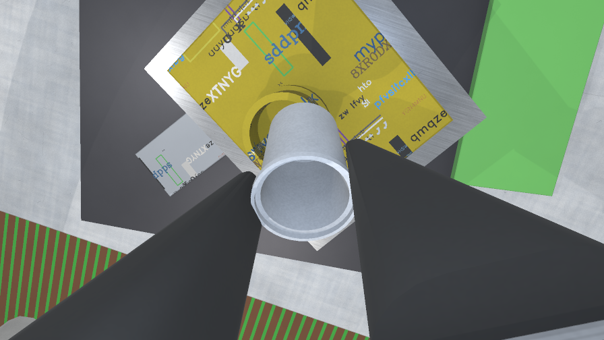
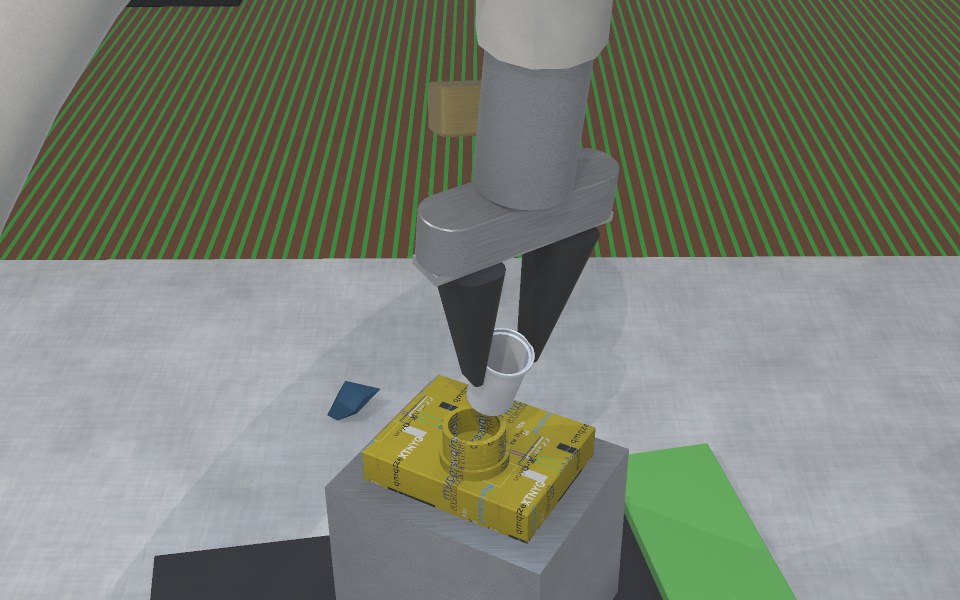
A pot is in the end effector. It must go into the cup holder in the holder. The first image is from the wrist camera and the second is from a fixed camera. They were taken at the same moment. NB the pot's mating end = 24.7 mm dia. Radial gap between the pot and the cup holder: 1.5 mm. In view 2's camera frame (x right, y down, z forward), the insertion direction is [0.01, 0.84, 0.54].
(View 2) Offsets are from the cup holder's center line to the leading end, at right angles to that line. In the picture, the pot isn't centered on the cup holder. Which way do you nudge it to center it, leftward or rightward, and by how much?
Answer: Leftward, 8.2 mm

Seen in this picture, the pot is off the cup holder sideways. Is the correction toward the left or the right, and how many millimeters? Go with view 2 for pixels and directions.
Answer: Toward the left, 8.2 mm

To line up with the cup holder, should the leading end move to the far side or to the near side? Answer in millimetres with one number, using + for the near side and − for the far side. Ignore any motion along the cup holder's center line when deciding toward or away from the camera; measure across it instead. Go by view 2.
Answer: 5.6

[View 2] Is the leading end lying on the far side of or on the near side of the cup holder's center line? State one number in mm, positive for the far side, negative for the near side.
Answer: 5.6

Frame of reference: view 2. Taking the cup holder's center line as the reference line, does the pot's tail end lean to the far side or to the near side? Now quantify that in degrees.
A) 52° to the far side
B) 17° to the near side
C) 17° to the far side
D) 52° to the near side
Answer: B

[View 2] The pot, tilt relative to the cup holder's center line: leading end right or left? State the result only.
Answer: Left

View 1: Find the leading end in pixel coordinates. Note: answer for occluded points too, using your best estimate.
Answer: [303, 134]

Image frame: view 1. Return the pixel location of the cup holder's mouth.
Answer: [283, 135]

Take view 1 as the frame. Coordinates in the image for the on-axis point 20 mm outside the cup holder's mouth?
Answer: [274, 144]

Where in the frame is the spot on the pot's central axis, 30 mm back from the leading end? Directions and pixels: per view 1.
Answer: [304, 182]

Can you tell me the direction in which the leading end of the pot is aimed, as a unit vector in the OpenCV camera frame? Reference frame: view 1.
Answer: [-0.01, -0.57, 0.82]

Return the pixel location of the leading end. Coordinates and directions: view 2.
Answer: [489, 396]

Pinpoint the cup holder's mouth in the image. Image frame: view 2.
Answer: [474, 424]

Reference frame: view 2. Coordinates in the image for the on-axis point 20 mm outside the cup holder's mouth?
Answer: [473, 394]

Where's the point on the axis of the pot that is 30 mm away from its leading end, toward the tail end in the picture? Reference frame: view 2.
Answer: [501, 362]

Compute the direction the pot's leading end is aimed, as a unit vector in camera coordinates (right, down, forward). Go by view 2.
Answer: [-0.19, 0.64, 0.75]

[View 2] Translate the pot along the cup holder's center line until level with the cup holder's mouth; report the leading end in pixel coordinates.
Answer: [489, 417]

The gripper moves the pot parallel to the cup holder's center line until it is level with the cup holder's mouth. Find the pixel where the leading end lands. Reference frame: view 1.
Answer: [307, 128]

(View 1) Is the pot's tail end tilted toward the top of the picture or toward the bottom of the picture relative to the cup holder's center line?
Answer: Down

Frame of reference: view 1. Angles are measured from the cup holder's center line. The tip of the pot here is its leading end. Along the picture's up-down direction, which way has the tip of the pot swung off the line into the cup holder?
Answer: Upward

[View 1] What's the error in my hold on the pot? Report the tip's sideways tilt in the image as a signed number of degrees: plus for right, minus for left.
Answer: -6°

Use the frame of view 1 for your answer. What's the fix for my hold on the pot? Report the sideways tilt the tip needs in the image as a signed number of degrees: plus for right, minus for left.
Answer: 6°

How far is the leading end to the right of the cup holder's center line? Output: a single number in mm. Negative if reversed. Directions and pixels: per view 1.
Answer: 9.6

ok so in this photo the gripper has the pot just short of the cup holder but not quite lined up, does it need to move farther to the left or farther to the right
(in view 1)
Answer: farther to the left
